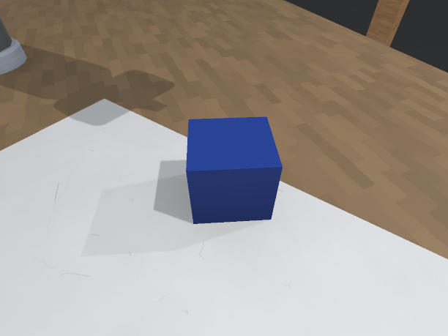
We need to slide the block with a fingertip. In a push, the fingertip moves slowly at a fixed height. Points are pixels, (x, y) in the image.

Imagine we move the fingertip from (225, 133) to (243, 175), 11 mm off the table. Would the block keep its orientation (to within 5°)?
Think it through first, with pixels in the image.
In the image, it goes mostly down.
The center of mass is at (230, 170). Projected to the push's height, it's at (229, 184).
The push's line passes right of the center of mass.
Pushing down, right of the center of mass, turns it clockwise.
Answer: No
